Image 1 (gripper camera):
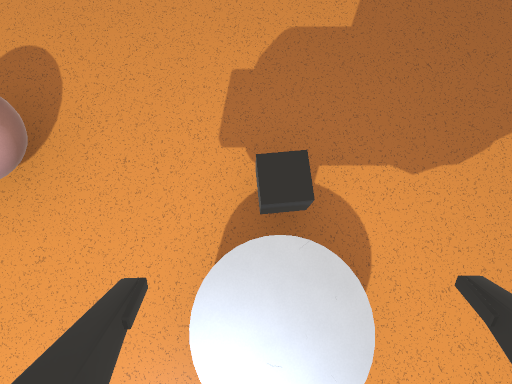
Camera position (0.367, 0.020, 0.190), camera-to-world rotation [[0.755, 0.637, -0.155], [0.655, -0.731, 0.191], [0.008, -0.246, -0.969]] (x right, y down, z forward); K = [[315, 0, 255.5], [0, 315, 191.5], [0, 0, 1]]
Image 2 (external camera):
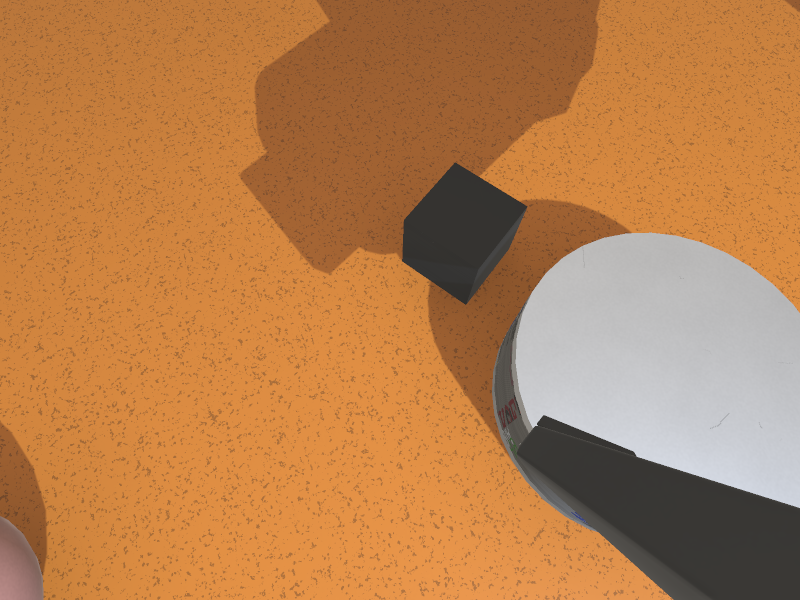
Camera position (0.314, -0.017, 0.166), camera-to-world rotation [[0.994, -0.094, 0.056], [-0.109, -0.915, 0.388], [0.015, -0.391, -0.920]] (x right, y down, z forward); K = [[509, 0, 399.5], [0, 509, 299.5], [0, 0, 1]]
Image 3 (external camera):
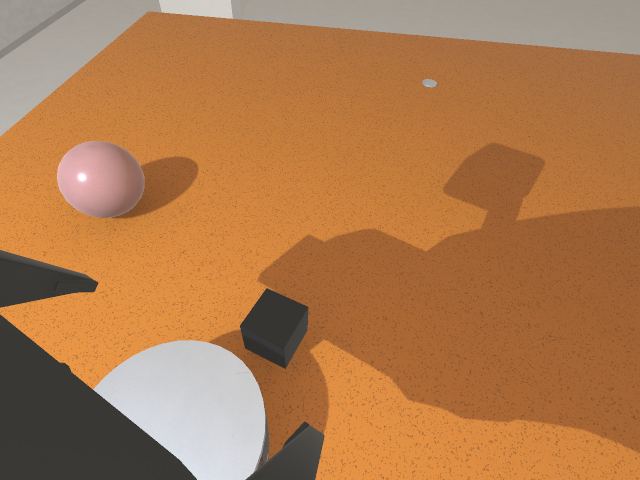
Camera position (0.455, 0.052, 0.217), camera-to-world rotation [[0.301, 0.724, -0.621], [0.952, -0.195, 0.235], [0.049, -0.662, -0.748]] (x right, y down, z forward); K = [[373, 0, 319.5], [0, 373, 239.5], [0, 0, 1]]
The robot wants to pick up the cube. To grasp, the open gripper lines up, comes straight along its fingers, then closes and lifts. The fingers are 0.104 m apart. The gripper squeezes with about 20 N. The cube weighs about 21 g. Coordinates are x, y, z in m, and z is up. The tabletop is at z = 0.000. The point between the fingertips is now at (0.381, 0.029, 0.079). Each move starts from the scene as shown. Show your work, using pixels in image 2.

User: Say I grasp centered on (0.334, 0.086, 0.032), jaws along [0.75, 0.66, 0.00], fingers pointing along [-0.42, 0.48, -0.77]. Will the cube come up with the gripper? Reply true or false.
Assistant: Open fingertips: (300, 272) and (515, 79)
Their height above the table: 0.032 m
Way in: clear.
Between the pads: nothing. They close 0.005 m to the side of it.
Answer: false

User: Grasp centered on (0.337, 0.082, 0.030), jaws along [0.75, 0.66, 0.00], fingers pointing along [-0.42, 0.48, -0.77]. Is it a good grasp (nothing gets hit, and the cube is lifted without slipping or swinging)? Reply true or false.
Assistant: Open fingertips: (314, 284) and (527, 88)
Their height above the table: 0.030 m
Way in: clear.
Between the pads: nothing. They close 0.001 m short of it.
Answer: false
